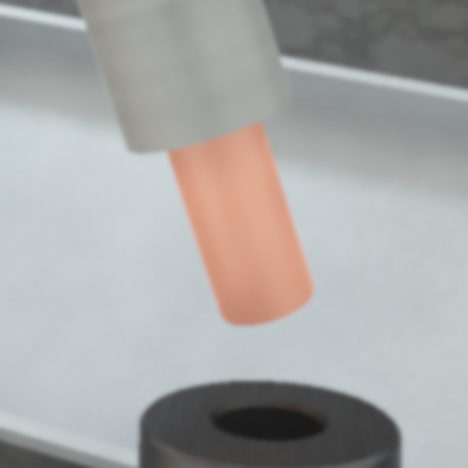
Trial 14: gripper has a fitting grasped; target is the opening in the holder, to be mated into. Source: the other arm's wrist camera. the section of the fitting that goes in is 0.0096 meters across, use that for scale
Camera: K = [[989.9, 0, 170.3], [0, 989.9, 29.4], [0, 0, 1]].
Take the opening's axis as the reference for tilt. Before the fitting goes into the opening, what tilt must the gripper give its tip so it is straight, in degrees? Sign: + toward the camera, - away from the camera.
+10°
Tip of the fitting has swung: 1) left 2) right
2
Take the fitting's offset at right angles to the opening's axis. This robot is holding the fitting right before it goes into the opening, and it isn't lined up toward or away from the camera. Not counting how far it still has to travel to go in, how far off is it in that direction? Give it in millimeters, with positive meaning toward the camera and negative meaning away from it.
-5.7 mm
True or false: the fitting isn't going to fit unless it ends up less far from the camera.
True
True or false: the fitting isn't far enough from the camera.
False
